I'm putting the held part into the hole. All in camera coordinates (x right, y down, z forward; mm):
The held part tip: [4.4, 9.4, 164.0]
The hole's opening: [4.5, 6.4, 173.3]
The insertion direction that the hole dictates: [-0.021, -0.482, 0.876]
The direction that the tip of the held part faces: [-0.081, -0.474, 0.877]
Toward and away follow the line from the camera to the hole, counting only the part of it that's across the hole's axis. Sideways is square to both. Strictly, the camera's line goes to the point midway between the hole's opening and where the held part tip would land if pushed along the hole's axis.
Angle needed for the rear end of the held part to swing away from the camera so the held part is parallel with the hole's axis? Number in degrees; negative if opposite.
0
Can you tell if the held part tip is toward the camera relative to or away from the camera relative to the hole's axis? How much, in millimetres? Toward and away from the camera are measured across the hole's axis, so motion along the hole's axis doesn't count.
toward, 2 mm
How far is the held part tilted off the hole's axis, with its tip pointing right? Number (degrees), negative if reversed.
-3
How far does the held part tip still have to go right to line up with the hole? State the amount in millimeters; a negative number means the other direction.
0
